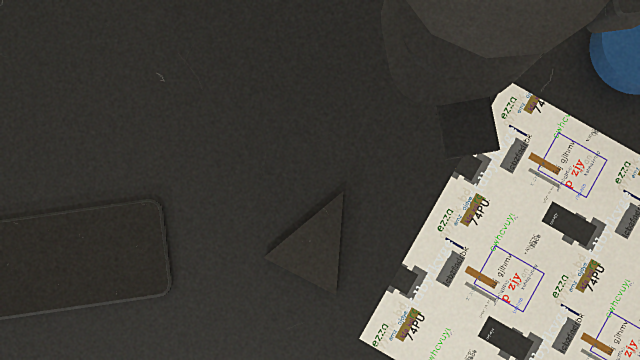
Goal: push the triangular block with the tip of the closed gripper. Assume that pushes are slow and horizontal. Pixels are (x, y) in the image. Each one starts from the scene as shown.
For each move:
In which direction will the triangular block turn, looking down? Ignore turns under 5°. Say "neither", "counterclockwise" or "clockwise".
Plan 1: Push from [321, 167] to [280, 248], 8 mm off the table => counterclockwise
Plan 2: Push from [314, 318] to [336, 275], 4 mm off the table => counterclockwise
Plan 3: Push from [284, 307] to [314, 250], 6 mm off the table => neither
